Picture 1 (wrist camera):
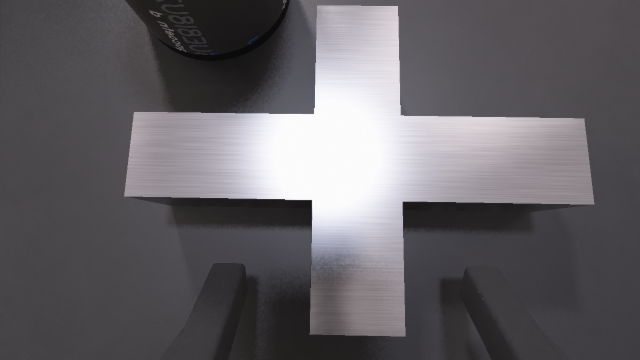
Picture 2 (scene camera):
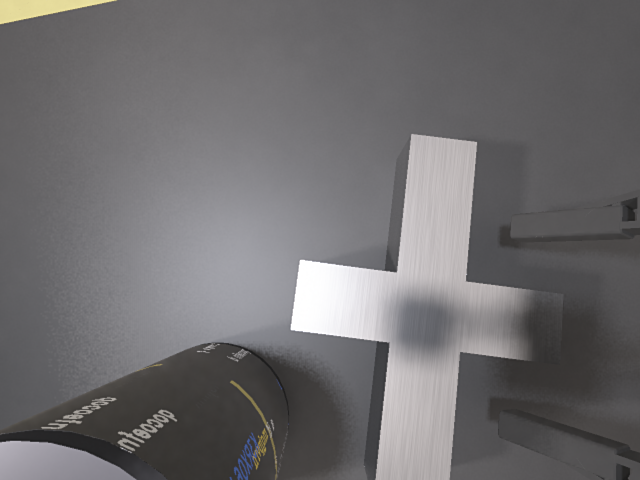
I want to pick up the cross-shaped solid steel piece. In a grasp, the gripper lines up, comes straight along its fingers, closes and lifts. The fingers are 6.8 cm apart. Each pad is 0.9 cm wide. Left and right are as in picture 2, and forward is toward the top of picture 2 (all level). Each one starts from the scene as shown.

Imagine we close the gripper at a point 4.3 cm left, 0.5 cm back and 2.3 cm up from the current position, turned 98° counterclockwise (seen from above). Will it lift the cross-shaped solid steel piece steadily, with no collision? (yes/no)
no

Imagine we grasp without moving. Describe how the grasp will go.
It swings in the fingers, since they grip too far from its center of mass.
